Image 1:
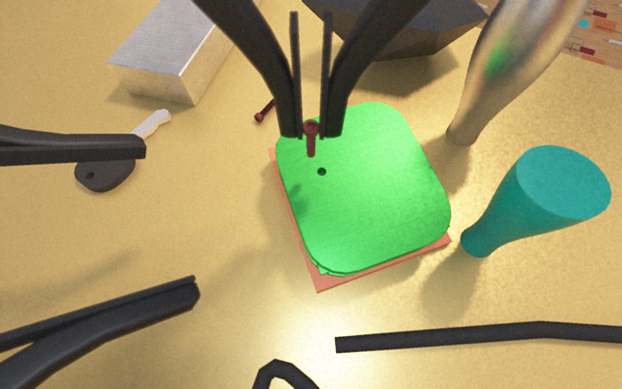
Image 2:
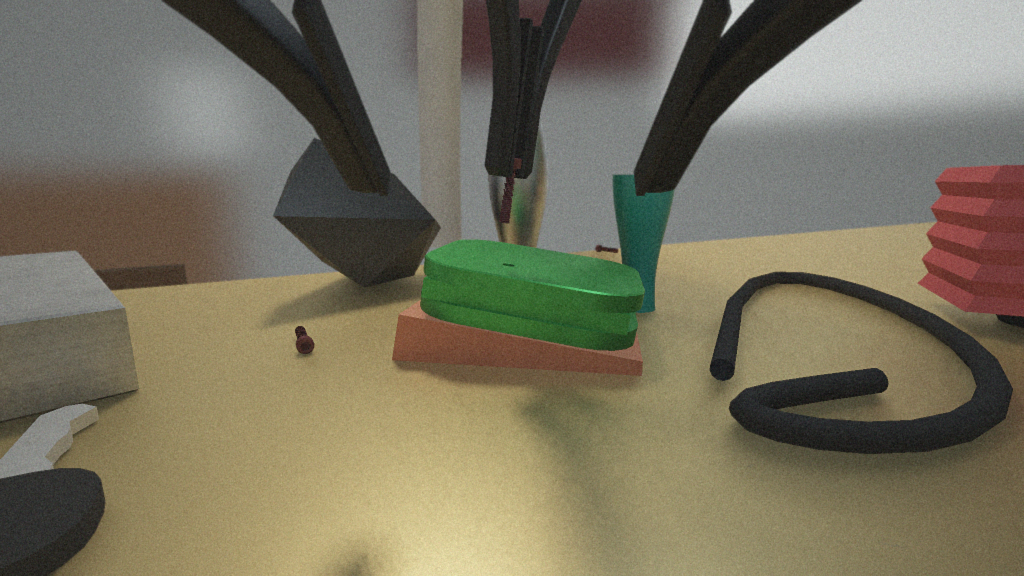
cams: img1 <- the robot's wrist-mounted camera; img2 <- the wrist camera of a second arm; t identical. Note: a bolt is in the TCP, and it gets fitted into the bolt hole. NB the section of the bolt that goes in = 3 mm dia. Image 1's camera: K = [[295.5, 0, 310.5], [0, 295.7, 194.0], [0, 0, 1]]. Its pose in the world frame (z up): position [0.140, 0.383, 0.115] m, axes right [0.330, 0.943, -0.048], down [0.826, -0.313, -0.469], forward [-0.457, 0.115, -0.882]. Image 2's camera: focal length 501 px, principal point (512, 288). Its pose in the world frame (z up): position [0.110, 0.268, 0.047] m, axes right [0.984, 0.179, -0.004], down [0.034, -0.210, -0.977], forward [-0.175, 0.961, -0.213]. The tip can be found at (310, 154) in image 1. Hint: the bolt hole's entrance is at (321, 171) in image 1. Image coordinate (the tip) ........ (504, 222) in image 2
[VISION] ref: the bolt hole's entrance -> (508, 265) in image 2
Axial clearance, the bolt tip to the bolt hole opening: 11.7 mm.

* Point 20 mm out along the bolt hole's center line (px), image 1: (324, 143)
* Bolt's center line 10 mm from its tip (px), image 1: (310, 138)
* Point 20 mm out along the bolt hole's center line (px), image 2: (518, 191)
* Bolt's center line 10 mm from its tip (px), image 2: (509, 184)
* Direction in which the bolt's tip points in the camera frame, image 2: [-0.14, 0.96, 0.24]
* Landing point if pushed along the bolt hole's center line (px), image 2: (498, 265)
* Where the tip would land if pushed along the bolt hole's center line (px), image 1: (310, 169)
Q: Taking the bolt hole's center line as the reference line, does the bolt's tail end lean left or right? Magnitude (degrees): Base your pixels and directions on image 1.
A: 0°
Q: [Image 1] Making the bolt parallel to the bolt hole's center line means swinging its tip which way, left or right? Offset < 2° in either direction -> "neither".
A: neither
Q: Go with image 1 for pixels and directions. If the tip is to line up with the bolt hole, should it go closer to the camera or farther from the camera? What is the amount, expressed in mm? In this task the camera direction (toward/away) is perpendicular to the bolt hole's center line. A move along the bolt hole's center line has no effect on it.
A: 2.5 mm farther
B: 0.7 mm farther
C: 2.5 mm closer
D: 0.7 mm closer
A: D
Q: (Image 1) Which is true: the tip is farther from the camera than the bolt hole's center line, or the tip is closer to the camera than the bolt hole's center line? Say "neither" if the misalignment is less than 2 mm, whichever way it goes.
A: neither
